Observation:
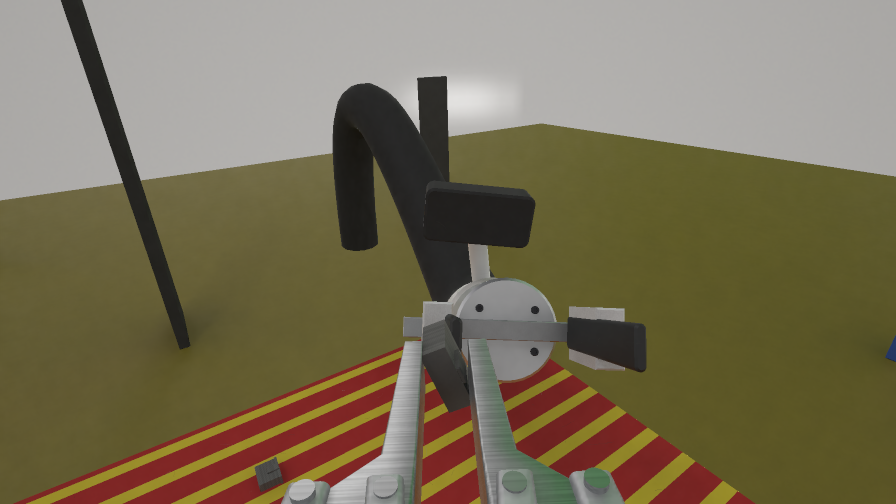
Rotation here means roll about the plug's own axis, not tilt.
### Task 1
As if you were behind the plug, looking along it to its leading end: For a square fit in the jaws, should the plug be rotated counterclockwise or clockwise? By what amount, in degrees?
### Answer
21° clockwise
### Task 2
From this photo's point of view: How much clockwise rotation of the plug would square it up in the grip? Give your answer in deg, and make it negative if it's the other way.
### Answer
21
